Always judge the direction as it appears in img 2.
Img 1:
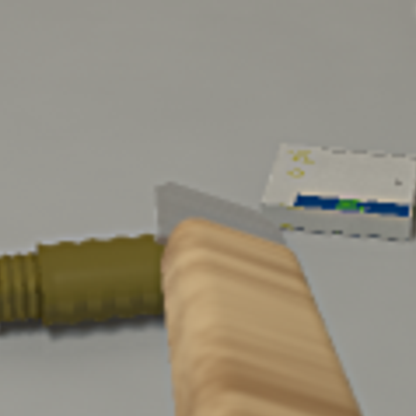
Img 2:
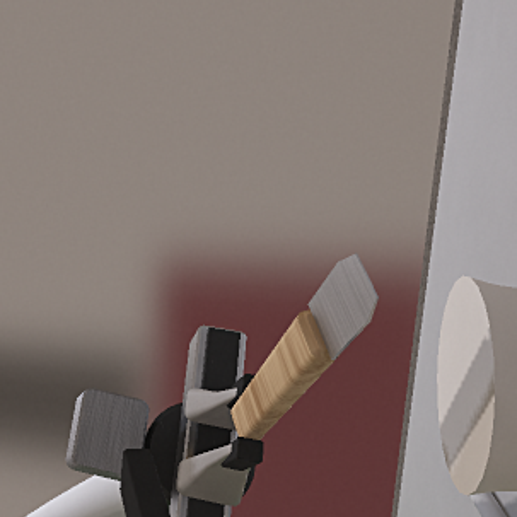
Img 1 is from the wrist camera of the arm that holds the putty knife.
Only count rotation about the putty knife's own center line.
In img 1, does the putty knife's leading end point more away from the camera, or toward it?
away
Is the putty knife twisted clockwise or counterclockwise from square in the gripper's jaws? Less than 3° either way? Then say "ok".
counterclockwise
